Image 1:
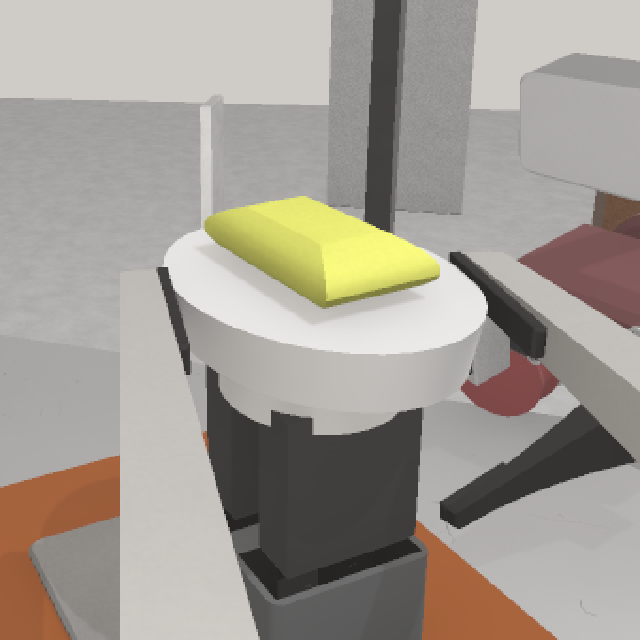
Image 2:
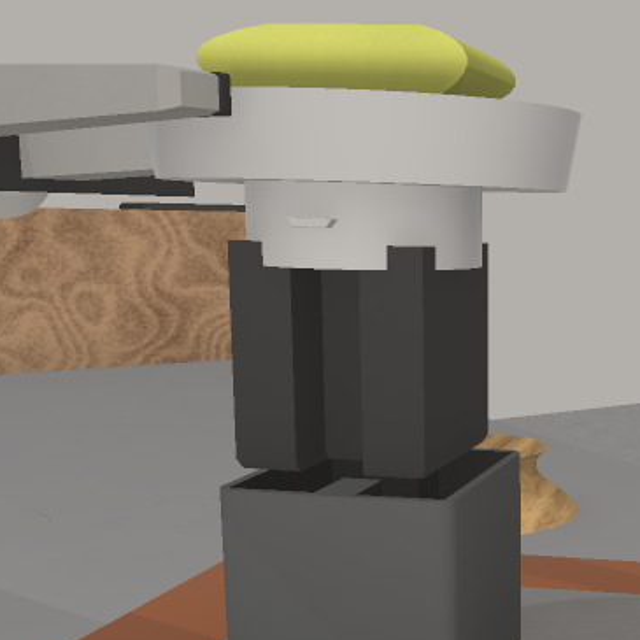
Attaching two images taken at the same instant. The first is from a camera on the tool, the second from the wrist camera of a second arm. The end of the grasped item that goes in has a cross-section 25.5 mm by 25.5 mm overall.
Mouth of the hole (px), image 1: [299, 522]
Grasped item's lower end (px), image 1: [306, 515]
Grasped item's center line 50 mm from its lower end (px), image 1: [311, 257]
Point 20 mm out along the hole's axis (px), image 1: [302, 426]
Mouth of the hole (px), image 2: [381, 468]
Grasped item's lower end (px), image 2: [371, 453]
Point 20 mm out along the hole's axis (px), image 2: [378, 326]
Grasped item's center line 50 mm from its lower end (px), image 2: [364, 85]
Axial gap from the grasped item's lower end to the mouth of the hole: 2 mm
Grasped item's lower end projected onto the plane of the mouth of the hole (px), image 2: [372, 468]
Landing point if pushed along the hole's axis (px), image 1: [306, 525]
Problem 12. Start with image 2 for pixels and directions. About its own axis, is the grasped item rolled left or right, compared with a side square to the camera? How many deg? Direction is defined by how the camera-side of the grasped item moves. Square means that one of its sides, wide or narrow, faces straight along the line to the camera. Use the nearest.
Left, 24 degrees
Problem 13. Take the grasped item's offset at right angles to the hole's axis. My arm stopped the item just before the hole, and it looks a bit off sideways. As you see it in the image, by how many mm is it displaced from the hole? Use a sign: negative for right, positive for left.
+1 mm
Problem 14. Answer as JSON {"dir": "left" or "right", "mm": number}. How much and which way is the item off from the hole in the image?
{"dir": "left", "mm": 1}
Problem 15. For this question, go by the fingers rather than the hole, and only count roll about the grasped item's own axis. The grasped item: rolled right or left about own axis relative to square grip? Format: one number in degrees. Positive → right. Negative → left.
21
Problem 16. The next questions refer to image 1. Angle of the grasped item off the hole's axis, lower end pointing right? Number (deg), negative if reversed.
0
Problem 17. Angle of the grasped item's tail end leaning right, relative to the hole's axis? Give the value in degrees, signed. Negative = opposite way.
0
